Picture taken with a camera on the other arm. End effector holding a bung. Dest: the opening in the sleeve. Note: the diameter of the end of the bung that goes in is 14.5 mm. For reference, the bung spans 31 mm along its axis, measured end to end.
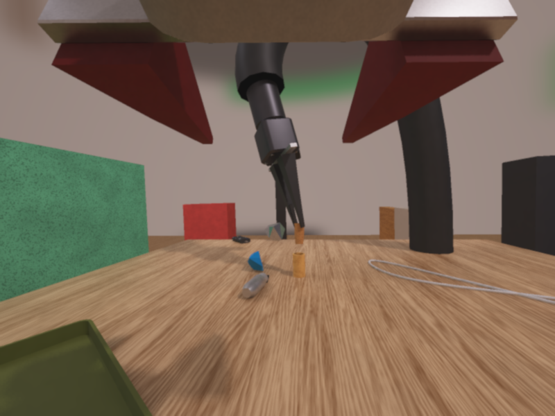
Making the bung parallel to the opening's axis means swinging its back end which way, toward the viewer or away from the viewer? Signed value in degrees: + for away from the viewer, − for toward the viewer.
-8.8
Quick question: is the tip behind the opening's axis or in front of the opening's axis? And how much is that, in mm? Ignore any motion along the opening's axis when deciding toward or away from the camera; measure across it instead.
Unclear from this view: probably between 16.0 mm in front and 9.0 mm behind. I'd look again from closer, or from another side.
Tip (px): (299, 243)
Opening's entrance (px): (298, 253)
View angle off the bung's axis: 87.1°
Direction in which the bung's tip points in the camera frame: [-0.02, 0.99, -0.11]
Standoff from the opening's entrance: 15.0 mm
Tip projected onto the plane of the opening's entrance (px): (299, 253)
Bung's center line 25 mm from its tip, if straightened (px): (298, 227)
